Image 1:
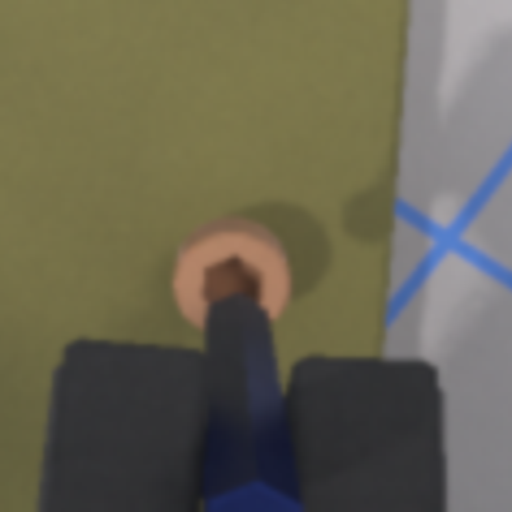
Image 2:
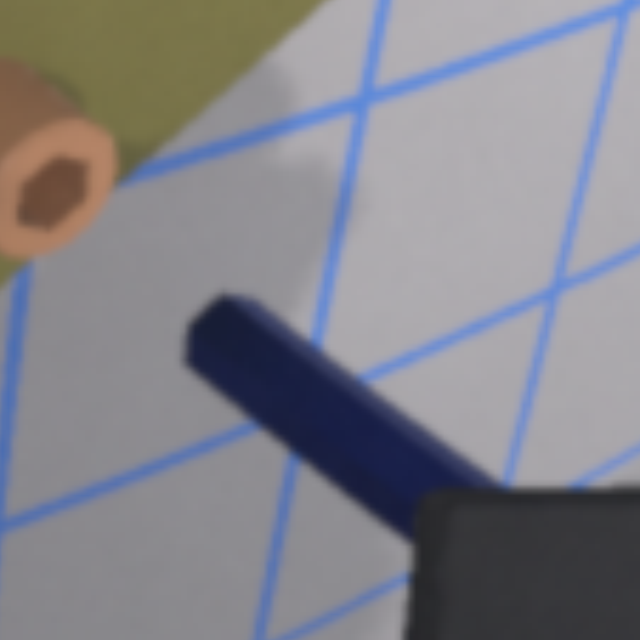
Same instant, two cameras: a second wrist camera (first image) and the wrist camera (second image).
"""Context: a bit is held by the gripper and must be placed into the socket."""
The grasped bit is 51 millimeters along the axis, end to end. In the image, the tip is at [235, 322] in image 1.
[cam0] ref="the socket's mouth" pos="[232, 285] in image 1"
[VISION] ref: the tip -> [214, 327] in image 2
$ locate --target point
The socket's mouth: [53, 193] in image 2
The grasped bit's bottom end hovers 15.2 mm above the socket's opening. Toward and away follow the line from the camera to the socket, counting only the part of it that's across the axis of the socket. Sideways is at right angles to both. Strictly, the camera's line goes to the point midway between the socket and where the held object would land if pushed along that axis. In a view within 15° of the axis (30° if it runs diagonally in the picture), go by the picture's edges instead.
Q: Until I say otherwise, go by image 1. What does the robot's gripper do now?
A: It's lined up and straight, so slide it straight in.
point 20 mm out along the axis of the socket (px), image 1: [237, 337]
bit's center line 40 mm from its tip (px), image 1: [248, 469]
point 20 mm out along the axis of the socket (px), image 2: [268, 372]
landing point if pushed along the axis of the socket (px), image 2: [54, 192]
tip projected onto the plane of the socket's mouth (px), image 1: [232, 284]
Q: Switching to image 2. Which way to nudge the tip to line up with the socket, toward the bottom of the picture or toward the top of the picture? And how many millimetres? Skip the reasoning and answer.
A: down, 0.1 mm
